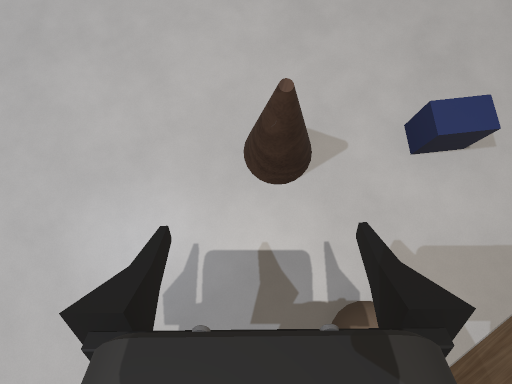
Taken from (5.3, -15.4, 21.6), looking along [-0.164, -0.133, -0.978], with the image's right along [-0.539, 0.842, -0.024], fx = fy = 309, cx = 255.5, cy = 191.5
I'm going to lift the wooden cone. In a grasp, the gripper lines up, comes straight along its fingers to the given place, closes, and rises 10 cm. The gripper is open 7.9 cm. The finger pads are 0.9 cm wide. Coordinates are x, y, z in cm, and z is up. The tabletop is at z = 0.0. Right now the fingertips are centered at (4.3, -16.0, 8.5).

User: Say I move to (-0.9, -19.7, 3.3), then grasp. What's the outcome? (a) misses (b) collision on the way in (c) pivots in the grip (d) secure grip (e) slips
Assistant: d

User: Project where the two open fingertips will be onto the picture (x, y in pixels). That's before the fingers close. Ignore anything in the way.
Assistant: (195, 137) and (320, 134)
